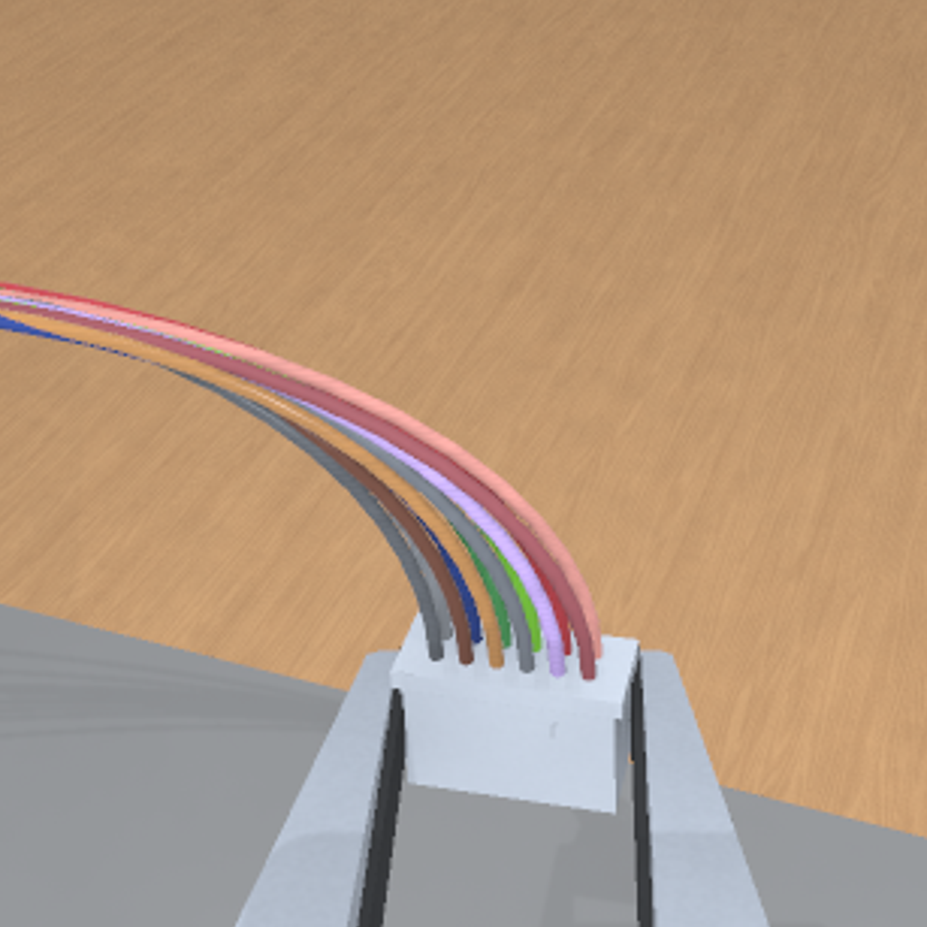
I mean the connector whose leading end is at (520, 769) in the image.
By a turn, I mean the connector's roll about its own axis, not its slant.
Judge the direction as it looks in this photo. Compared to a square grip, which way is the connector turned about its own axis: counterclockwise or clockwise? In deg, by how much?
12 degrees clockwise
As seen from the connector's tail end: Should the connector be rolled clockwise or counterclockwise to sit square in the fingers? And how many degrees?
12 degrees counterclockwise
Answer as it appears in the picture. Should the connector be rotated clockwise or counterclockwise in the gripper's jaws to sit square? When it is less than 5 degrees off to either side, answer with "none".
Counterclockwise
